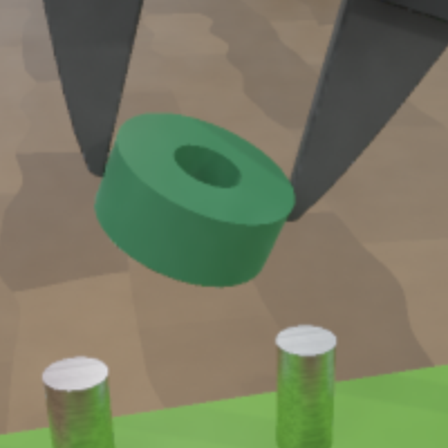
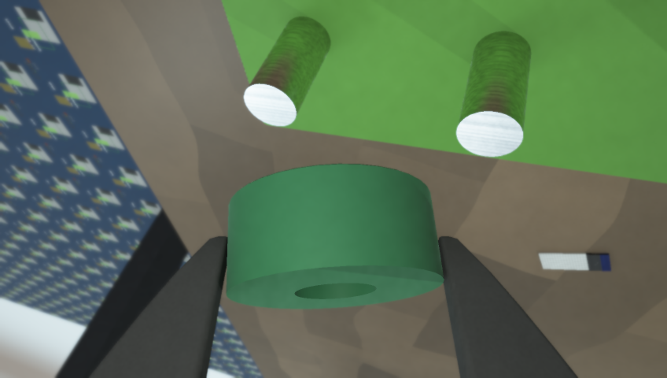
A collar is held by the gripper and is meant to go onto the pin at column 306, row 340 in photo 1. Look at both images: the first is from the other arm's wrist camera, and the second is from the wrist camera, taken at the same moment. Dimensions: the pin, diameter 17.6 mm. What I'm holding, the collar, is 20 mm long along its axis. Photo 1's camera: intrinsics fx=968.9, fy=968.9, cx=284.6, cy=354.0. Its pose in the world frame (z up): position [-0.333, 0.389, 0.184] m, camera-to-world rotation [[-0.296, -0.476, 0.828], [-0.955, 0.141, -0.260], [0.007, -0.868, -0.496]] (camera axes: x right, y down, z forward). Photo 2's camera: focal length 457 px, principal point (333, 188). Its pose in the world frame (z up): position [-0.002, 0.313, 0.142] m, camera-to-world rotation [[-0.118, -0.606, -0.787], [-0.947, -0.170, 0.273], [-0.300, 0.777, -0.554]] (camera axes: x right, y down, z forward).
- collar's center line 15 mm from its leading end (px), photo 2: (334, 267)
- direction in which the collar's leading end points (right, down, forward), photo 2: [-0.06, -0.92, 0.39]
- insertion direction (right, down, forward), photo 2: [0.30, -0.78, 0.55]
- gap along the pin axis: 36.7 mm
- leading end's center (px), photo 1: (182, 228)
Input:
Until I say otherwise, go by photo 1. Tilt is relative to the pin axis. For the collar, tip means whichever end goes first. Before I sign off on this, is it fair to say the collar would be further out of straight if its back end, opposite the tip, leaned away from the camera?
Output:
No
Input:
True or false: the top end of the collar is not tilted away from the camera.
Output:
True
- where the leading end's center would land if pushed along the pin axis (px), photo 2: (368, 105)
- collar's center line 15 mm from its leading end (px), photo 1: (201, 183)
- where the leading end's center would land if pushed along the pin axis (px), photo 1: (187, 347)
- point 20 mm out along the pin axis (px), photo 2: (480, 191)
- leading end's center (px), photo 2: (330, 207)
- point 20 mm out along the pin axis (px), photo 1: (307, 278)
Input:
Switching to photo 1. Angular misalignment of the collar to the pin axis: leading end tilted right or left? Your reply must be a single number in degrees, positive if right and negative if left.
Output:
-22
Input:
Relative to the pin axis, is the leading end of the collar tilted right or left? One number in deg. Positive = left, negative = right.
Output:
+22
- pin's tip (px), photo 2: (489, 135)
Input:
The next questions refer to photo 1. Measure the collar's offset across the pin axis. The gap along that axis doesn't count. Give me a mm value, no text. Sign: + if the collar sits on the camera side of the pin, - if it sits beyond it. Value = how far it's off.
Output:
3.5
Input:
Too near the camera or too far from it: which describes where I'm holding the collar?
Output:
Too near the camera.
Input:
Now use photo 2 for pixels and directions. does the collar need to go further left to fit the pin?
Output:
no
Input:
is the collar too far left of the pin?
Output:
yes
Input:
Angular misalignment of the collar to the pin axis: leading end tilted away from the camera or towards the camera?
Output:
towards
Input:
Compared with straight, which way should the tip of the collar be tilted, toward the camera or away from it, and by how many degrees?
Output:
Away from the camera, 13°
